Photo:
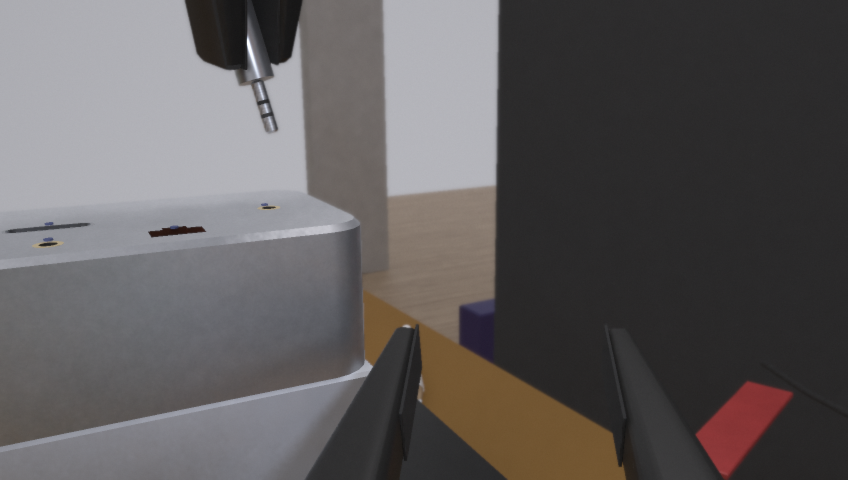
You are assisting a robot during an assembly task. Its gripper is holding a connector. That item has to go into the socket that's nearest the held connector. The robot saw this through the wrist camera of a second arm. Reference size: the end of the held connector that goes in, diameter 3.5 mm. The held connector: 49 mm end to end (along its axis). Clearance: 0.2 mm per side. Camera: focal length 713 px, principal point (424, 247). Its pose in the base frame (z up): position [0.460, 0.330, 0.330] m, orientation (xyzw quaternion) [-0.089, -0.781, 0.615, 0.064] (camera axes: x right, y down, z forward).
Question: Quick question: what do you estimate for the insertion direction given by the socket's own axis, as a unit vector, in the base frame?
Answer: [0.00, 0.00, -1.00]
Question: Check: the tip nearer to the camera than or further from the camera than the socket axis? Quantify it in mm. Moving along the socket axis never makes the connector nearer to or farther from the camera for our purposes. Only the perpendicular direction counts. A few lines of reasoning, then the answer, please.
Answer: Tip at (272, 132), socket at (268, 207)
Gap along the axis ≈ 20.7 mm
Pushed straight in, it lands at (277, 209)
Its miss has a component of 1.6 px nearer to the camera
Scale that way ≈ 0.64 px/mm
Offset = 1.6 / 0.64 = 2.5 mm
=> 2.5 mm nearer
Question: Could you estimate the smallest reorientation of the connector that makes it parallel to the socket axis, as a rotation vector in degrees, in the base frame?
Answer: [-7, -14, 0]
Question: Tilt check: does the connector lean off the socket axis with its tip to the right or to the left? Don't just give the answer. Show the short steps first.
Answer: Tip at (272, 132)
20 mm back along its center line: (249, 58)
If it were straight, that would be at (268, 55)
The difference has a component of 18.5 px to the left
At about 3.91 px/mm, that's 18.5 / 3.91 = 4.7 mm
Its back end leans asin(4.7 / 20) = 14° that way, so its tip points to the right
=> Right
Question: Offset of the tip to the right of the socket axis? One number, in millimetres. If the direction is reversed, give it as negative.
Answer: 2.2
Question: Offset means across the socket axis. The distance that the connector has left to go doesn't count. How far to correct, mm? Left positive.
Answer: 2.2 mm
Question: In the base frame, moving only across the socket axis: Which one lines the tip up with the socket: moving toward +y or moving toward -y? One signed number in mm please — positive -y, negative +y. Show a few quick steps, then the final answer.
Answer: Move to the right ≈ -2.2 mm, along [-1.00, 0.01, 0.00]
Move further from the camera ≈ 2.4 mm, along [-0.01, -1.00, 0.00]
y: -2.2 × 0.01 + 2.4 × -1.0 = -2.4 mm
=> 2.4
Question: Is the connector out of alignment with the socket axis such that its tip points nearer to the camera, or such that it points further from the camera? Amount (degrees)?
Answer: 7° nearer
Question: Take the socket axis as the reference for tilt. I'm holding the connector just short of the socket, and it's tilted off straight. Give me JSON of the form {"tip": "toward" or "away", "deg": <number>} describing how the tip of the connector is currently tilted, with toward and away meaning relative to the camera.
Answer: {"tip": "toward", "deg": 7}
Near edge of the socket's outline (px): (268, 209)
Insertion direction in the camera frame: [0.01, 0.97, 0.23]
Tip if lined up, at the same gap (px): (264, 132)
